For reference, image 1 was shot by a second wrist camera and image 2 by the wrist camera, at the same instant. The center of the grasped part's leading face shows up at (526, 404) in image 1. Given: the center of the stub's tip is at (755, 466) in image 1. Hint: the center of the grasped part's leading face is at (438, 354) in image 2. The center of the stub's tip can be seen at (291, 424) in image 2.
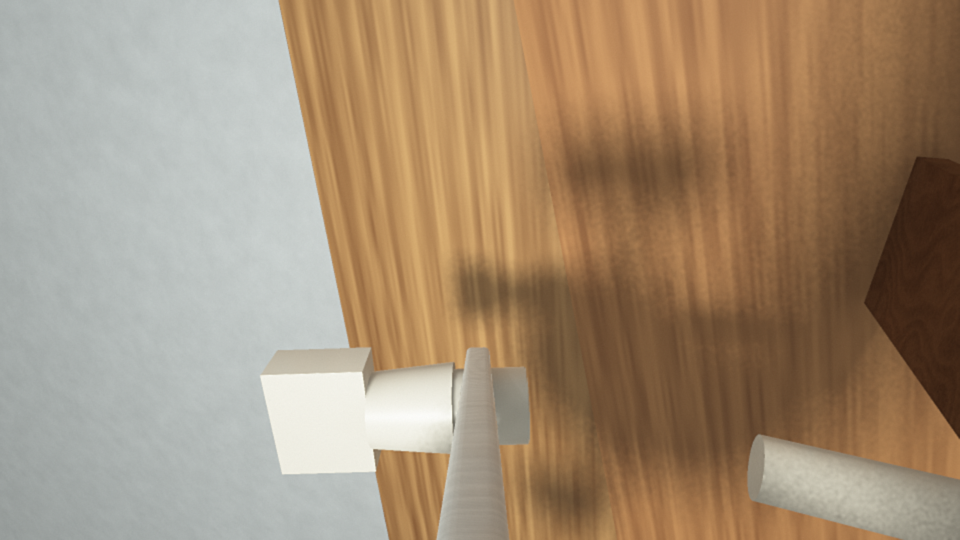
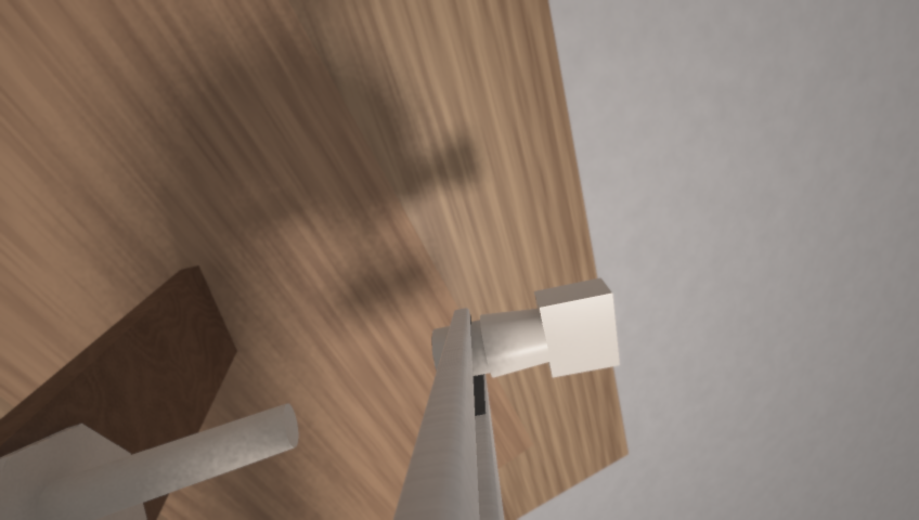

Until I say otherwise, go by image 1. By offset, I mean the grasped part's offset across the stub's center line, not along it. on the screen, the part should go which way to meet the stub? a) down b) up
a

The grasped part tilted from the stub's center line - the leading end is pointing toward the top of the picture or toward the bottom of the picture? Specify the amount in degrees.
15° up

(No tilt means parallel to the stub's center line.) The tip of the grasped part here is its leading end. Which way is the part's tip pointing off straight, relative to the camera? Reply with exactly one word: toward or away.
away

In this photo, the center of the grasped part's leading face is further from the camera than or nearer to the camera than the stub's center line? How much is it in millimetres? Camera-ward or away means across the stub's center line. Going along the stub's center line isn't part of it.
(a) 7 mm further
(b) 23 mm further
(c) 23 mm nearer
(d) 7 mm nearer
a

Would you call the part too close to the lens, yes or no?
No

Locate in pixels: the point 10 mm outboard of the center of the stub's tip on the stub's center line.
(703, 454)

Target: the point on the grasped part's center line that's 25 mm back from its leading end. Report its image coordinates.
(423, 407)

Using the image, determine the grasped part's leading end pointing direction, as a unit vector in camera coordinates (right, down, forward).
[1.00, -0.03, -0.01]

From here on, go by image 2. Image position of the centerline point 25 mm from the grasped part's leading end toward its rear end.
(508, 341)

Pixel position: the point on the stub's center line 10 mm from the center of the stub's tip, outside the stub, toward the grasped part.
(325, 413)

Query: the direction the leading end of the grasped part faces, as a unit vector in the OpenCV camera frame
[-0.97, 0.21, 0.09]

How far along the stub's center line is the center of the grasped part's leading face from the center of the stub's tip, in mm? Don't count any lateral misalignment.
49 mm

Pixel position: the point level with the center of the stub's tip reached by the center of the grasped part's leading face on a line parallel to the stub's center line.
(290, 404)

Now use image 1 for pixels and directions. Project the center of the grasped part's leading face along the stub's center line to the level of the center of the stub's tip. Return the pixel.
(748, 457)

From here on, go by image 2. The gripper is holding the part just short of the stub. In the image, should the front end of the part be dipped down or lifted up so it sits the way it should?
down

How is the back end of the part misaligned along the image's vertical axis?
Tilted down

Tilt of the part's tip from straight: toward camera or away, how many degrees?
Away, 18°

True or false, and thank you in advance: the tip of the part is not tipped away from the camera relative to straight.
False
